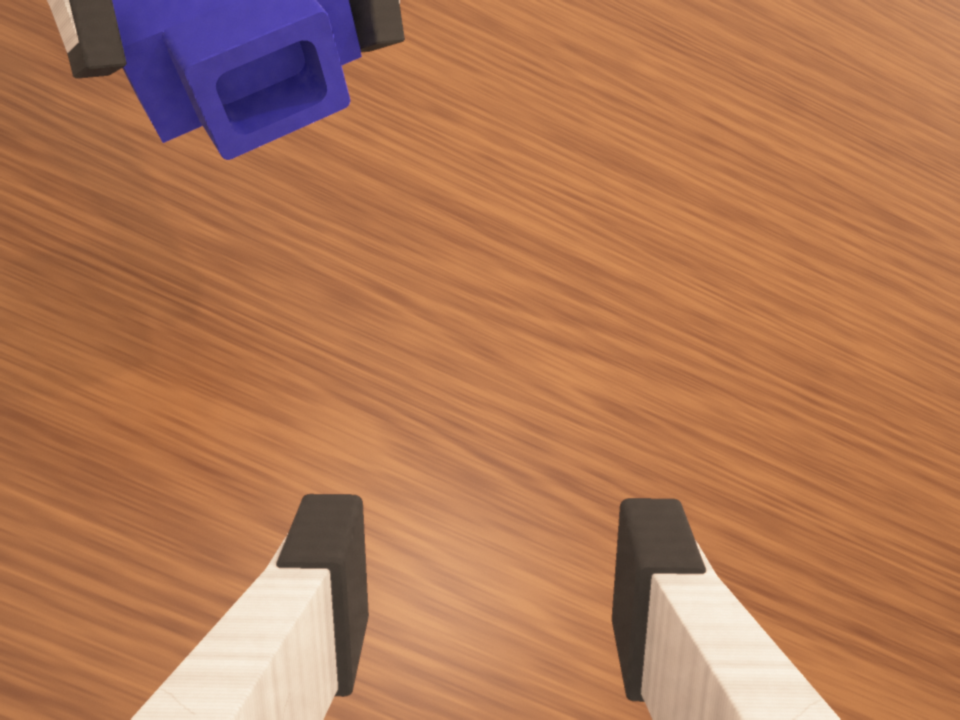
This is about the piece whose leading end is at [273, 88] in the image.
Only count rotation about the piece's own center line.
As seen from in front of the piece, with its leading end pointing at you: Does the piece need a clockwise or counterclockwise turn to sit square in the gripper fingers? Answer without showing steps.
clockwise
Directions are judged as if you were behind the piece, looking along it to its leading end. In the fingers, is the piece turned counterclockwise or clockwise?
clockwise
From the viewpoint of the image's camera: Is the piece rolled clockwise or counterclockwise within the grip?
counterclockwise
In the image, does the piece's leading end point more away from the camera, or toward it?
toward
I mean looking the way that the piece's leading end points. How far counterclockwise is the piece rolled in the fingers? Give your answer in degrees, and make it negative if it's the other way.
-19.3
